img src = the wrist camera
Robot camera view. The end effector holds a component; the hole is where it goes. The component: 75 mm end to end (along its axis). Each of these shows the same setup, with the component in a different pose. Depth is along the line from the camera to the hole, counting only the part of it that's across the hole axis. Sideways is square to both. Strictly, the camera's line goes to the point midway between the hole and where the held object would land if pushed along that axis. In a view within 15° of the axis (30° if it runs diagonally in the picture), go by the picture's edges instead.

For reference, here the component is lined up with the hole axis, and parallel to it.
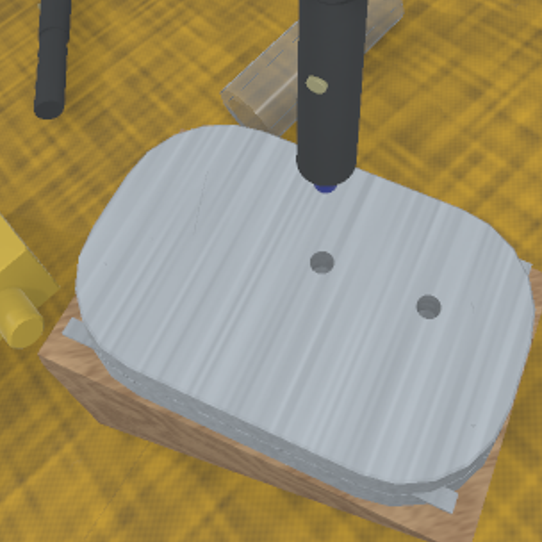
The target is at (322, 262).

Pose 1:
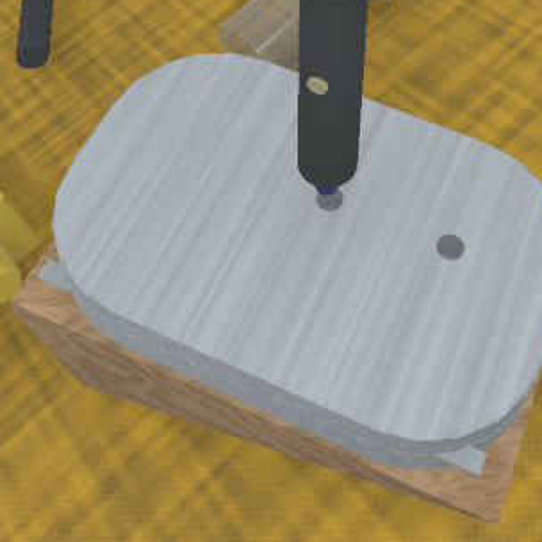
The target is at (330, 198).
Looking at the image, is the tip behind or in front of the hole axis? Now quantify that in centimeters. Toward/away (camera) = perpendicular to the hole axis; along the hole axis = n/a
0.08 cm behind

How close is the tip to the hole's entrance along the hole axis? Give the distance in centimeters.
0.25 cm

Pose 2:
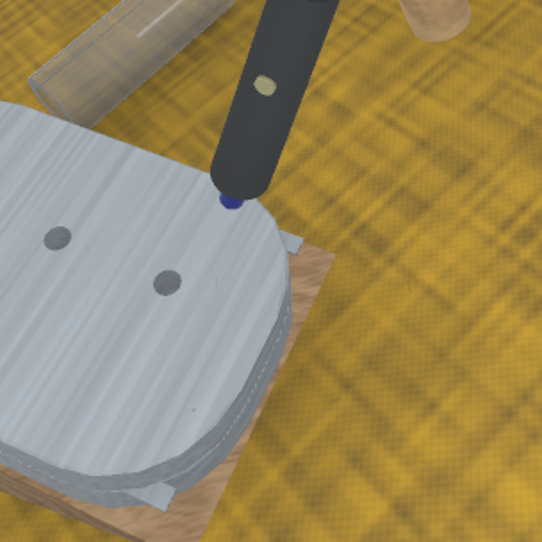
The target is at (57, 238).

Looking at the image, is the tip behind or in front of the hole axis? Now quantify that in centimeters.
1.10 cm in front

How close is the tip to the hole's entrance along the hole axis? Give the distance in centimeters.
1.14 cm

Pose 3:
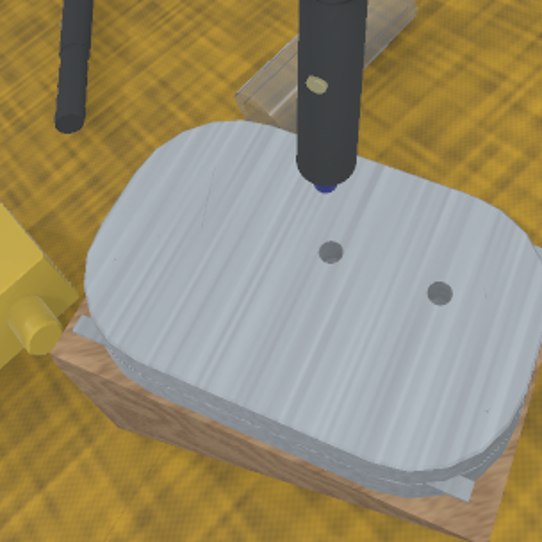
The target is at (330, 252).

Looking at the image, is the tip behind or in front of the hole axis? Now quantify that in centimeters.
0.12 cm in front

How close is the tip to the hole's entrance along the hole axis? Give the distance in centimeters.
2.35 cm

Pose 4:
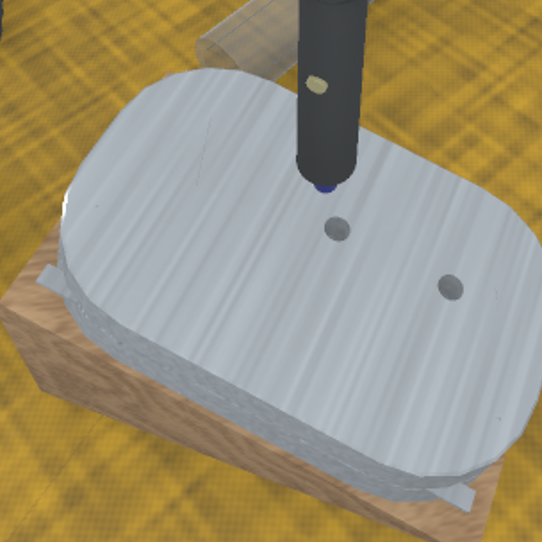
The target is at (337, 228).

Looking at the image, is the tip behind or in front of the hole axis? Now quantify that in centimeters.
0.18 cm behind

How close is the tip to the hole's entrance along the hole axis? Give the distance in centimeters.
0.74 cm
